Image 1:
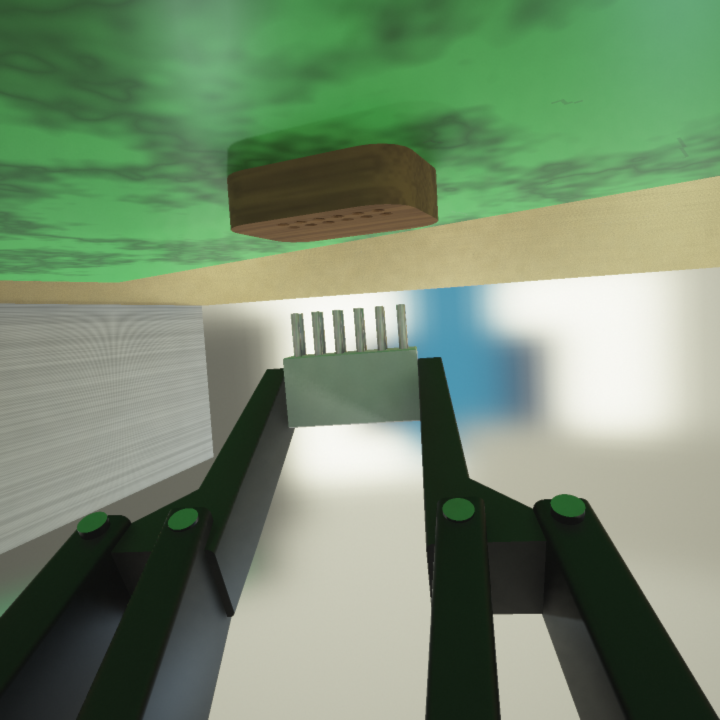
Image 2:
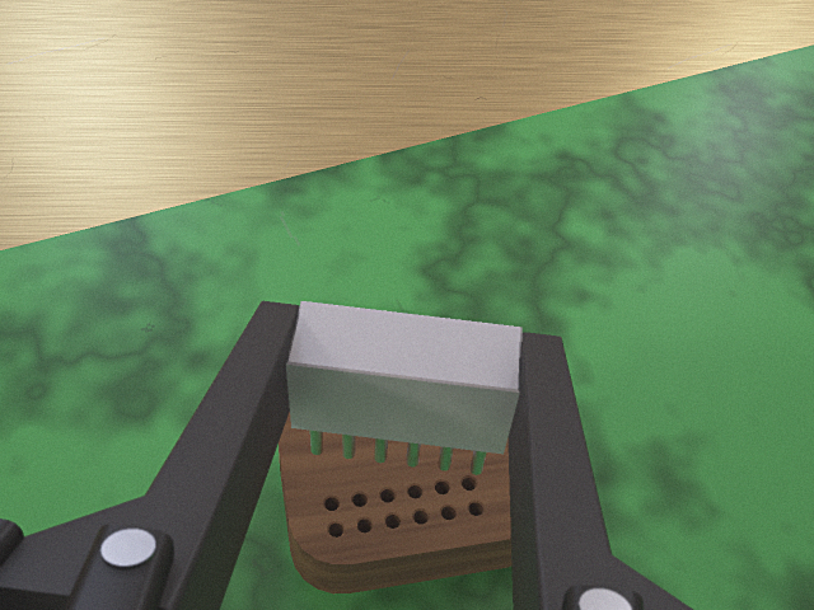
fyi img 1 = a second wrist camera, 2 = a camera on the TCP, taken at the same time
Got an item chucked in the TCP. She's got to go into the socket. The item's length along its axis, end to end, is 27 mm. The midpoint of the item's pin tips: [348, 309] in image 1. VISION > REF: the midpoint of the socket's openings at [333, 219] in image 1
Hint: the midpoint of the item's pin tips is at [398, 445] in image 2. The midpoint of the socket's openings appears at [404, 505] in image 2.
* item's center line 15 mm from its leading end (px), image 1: [353, 370]
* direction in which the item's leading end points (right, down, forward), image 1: [-0.08, -1.00, -0.06]
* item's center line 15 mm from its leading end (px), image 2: [402, 393]
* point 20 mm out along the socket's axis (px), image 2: [413, 448]
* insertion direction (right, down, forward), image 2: [-0.08, 0.64, 0.77]
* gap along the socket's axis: 22 mm
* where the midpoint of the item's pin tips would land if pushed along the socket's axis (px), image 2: [389, 508]
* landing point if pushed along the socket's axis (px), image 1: [342, 217]
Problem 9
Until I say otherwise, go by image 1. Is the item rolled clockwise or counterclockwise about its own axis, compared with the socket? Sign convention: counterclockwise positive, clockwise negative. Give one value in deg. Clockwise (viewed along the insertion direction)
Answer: -18
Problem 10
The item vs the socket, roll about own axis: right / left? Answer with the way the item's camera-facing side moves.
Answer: right
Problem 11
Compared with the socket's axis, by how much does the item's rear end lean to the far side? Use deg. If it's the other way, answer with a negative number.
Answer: -1
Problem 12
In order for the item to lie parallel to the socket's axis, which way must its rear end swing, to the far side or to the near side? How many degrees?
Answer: 1° to the far side
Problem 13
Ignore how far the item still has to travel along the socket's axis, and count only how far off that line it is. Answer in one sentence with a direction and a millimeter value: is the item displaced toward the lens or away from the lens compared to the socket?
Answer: It is displaced 1 mm toward the lens.
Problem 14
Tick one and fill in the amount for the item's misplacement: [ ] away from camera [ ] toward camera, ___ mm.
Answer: Toward camera, 1 mm
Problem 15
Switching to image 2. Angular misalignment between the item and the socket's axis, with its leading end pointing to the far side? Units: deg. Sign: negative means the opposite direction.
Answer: 0
